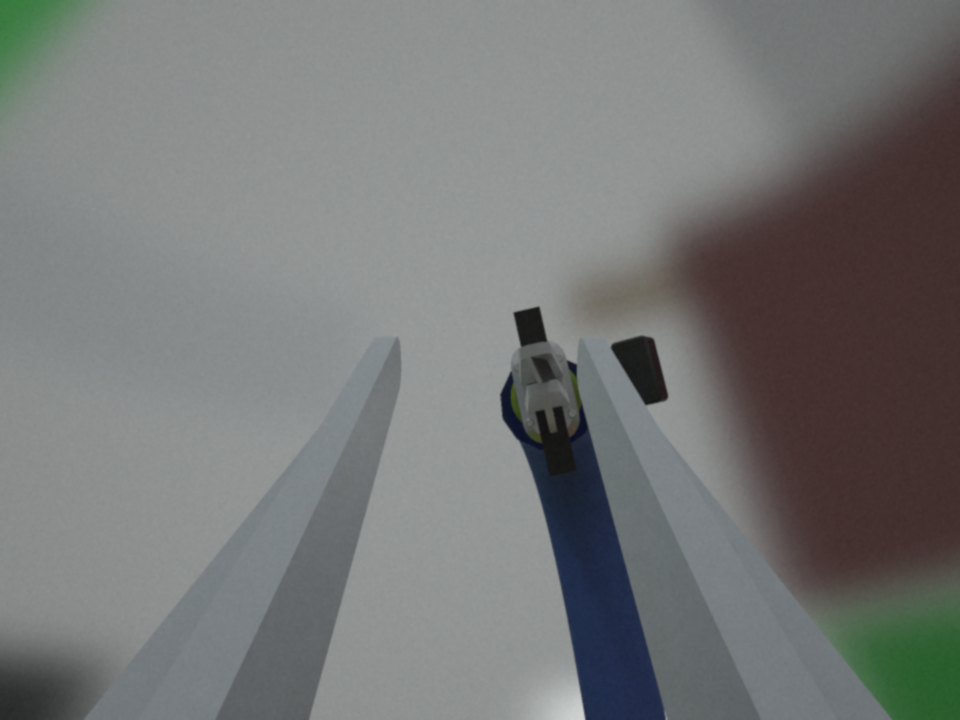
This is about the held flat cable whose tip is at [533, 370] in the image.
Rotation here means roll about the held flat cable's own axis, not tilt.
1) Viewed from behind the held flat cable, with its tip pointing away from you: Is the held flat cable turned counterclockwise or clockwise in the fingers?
clockwise
